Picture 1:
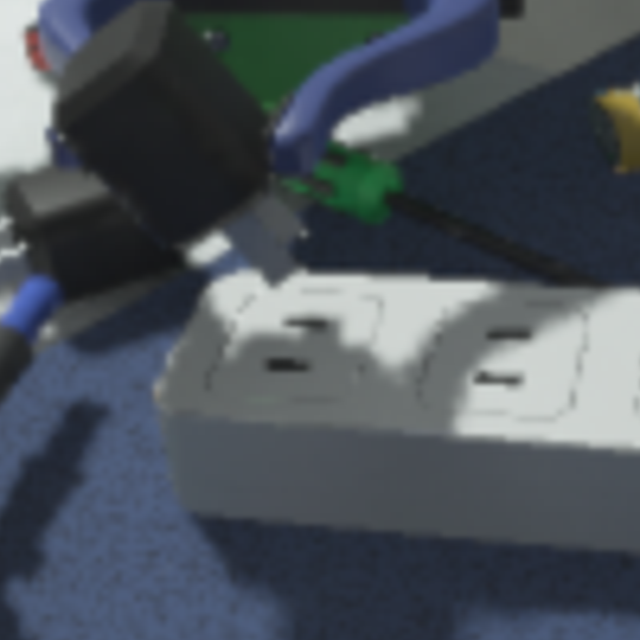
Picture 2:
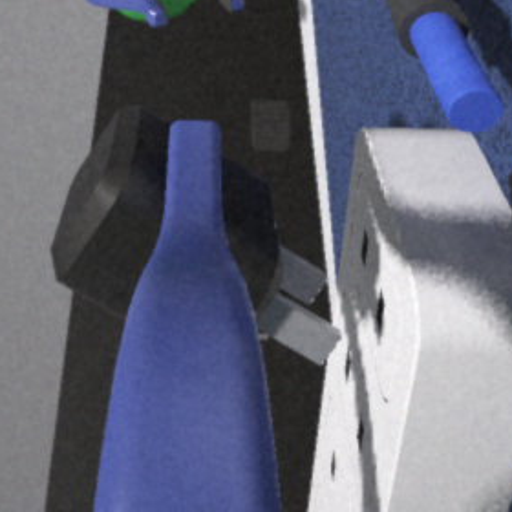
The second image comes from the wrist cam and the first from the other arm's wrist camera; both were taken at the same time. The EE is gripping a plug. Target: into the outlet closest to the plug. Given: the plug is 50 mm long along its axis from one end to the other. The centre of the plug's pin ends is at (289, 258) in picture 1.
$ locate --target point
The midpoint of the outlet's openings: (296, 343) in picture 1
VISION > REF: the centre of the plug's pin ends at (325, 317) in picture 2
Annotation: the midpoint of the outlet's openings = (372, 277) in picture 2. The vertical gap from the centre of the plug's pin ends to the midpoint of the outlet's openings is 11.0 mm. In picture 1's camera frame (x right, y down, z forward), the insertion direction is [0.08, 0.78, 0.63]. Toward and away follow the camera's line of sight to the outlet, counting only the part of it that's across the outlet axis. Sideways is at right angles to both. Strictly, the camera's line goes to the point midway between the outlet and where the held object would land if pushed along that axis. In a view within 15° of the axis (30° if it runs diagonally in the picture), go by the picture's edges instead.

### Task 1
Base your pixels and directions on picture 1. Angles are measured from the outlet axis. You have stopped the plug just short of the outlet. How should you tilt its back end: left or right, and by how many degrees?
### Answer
Right, 32°
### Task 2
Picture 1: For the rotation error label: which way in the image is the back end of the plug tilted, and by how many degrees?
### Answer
Left, 32°
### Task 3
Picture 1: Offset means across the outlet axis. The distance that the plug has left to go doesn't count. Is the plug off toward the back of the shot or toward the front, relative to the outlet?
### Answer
Toward the back
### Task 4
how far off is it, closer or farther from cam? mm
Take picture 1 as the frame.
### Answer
farther, 10 mm
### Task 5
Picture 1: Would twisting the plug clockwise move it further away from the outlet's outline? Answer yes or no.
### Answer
No
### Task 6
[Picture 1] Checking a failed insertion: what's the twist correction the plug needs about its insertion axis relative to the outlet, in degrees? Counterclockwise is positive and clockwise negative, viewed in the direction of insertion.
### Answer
-13°
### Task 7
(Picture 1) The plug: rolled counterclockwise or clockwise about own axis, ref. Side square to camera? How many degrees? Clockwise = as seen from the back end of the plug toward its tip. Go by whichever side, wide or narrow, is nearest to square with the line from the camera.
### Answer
Can't tell exactly from this view: probably between 26° clockwise and 6° counterclockwise. I'd look again from closer, or from another side.
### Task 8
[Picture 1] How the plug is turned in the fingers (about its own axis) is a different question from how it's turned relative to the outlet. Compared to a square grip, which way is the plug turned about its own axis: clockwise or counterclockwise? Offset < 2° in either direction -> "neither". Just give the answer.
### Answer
counterclockwise
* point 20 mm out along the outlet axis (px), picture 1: (283, 244)
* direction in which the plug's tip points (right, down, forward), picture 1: [0.59, 0.62, 0.51]
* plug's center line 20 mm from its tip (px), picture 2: (231, 262)
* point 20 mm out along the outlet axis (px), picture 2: (269, 276)
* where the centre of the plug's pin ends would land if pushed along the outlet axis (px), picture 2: (386, 318)
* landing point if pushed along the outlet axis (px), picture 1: (296, 310)
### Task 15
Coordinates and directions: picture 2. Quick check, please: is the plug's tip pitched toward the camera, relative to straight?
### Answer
No
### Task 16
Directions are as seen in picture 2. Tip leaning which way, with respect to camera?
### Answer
Away from the camera.
